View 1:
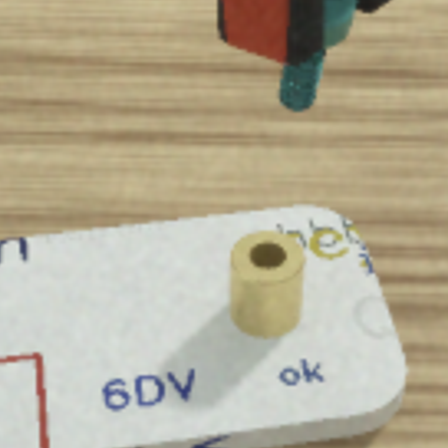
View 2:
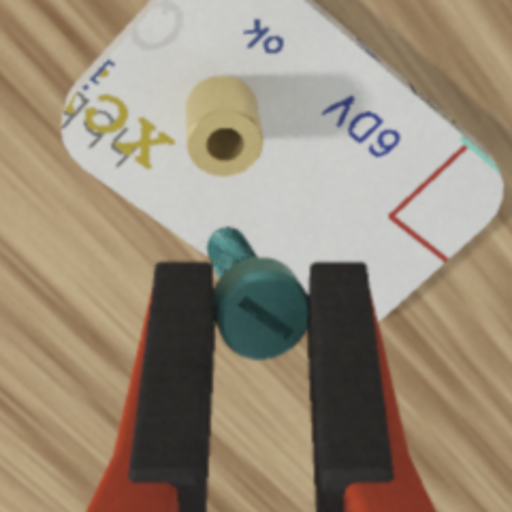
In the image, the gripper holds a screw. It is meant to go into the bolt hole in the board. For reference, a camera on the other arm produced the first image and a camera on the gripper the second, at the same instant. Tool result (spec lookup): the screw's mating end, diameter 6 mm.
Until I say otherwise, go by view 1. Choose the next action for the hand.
Swing the screw's tail end 5° left and 14° to the far side, pivoting on its leading end. Move the screw 4 mm left and 1 mm to the far side. Then push it straight in.

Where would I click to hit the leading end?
(296, 97)

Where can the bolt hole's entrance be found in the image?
(267, 255)

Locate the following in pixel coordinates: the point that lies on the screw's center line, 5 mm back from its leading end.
(300, 77)

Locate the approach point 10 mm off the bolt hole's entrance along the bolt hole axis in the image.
(269, 213)

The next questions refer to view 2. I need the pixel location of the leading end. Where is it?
(226, 245)

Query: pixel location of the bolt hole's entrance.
(225, 144)

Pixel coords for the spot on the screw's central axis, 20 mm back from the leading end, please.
(259, 305)

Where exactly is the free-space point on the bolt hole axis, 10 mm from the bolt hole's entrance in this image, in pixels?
(228, 173)

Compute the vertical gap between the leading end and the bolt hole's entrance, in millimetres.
36 mm

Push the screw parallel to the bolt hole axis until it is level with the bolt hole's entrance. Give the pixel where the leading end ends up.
(215, 127)

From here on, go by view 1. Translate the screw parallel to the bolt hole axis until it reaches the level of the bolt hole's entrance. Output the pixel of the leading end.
(288, 259)
